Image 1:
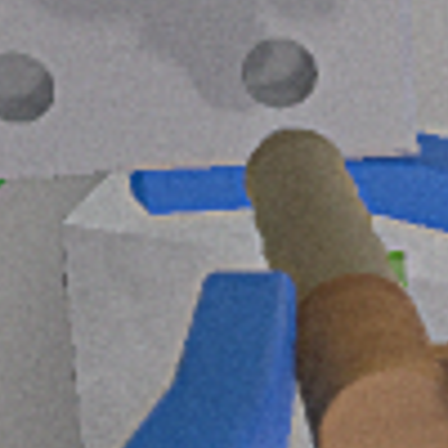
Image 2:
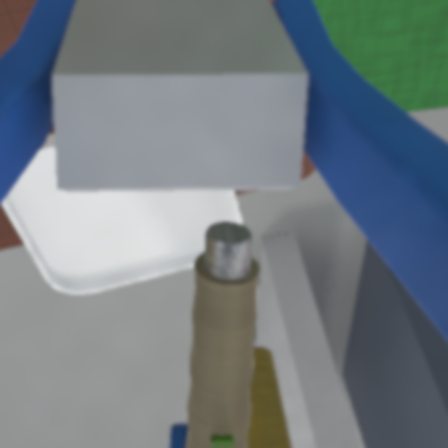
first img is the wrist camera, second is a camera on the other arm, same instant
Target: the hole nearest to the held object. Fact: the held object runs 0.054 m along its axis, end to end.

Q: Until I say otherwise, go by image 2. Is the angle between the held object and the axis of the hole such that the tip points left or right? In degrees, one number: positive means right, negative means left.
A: 1

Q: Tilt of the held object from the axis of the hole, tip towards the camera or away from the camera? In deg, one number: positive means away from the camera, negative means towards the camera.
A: 9

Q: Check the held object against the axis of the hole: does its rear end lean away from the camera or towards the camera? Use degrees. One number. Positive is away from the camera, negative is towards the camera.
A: -9
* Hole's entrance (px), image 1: [279, 73]
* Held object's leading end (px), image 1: [288, 159]
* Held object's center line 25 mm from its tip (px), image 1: [326, 260]
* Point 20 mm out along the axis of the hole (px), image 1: [273, 143]
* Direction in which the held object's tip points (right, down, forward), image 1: [-0.22, -0.37, 0.91]
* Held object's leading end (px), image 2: [228, 232]
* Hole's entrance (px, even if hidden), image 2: [204, 138]
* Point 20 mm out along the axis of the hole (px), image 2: [201, 259]
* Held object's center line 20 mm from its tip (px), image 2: [221, 359]
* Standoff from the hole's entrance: 0.0146 m
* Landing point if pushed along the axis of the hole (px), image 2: [232, 141]
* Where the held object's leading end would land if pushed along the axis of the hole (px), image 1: [292, 107]

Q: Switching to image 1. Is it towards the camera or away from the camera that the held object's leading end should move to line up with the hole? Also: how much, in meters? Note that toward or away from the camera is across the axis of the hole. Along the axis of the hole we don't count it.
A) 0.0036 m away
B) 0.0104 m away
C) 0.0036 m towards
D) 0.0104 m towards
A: C

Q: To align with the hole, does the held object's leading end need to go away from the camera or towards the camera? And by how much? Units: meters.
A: 0.0036 m towards
